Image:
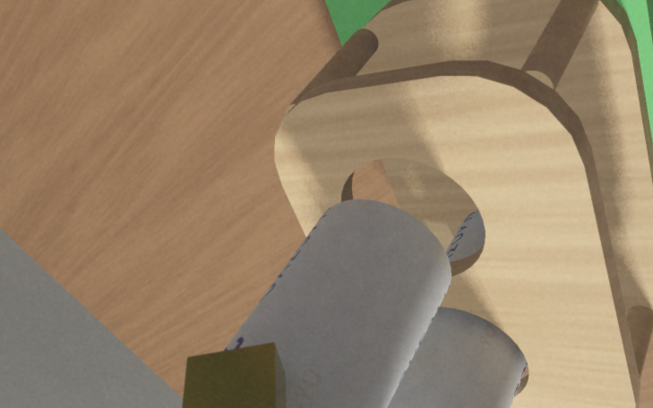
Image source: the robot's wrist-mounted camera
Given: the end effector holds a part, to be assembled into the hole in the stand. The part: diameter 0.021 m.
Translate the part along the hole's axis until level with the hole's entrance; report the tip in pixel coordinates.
[404, 219]
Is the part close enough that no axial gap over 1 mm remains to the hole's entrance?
no
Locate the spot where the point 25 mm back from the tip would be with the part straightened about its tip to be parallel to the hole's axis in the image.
[303, 382]
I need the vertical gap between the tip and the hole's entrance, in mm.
9 mm
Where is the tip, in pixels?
[382, 255]
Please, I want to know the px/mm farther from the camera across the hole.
4.7
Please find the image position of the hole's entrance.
[410, 221]
